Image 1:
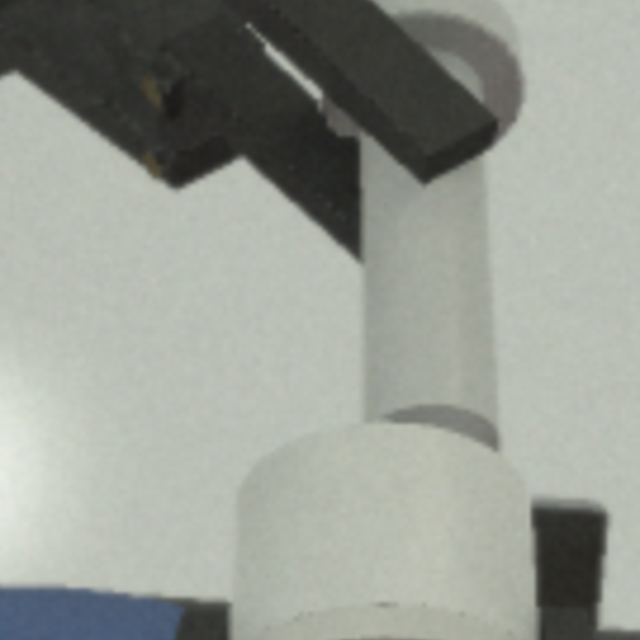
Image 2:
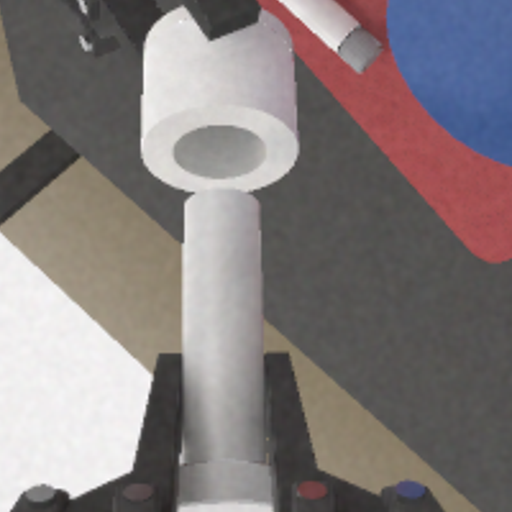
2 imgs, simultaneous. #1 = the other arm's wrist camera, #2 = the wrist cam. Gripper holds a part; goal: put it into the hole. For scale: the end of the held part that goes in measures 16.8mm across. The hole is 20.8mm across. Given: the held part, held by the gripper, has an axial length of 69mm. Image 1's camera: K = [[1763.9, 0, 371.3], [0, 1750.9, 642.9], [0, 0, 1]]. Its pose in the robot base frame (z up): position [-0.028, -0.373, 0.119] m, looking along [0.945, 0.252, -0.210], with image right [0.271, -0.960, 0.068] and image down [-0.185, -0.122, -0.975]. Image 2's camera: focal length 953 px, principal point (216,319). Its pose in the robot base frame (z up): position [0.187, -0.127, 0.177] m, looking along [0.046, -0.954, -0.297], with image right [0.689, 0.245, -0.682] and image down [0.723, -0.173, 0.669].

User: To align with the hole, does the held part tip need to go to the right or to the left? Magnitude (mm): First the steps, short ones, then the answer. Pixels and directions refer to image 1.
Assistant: Tip at (431,447), hole at (383,513)
Gap along the axis ≈ 10.4 mm
Pushed straight in, it lands at (433,517)
Its miss has a component of 50.2 px to the right
Scale that way ≈ 8.52 px/mm
Offset = 50.2 / 8.52 = 5.9 mm
Answer: left, 5.9 mm
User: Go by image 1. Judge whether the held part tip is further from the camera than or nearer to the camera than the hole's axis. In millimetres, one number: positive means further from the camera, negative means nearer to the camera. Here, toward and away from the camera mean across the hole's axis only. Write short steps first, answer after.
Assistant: Image 1: tip at (431,447), hole at (383,513)
Image 2: tip at (221,208), hole at (219,153)
Let g be the gap along the axis, d the offset away from image 1's camera, and s the offset to the right in image 1
s ≈ 5.9 mm
In image 1 it looks 7.9 mm out along the axis: 0.82 g - 0.58 d + 0.01 s = 7.9
In image 2 it looks 0.3 mm across the axis (right is positive): 0.99 d - 0.13 s = 0.3
Solving: g = 10.3 mm, d = 1.1 mm
Answer: +1.1
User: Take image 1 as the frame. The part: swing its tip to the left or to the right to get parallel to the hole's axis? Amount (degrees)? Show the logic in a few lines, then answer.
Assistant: Tip at (431,447)
30 mm back along its center line: (426,264)
If it were straight, that would be at (426,264)
The difference has a component of 0.4 px to the left
At about 7.73 px/mm, that's 0.4 / 7.73 = 0.1 mm
Its back end leans asin(0.1 / 30) = 0° that way
Answer: 0°
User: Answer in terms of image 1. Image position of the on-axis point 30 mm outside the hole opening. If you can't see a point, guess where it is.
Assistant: (381,320)
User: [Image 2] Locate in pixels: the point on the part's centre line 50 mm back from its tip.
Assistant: (224,423)
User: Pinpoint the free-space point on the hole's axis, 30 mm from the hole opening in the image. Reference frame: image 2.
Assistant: (221,274)
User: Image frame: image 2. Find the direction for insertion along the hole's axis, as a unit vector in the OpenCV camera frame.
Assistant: [-0.01, -0.91, 0.41]
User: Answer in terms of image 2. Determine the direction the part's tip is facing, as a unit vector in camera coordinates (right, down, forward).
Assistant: [-0.01, -0.91, 0.41]
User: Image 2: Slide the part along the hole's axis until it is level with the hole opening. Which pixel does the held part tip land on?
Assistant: (221,168)
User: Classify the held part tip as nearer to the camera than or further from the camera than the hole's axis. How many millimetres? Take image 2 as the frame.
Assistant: further, 6.0 mm
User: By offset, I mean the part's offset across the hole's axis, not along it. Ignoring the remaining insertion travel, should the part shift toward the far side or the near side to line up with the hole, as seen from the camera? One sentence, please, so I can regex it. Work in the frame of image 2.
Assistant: It should shift toward the near side.
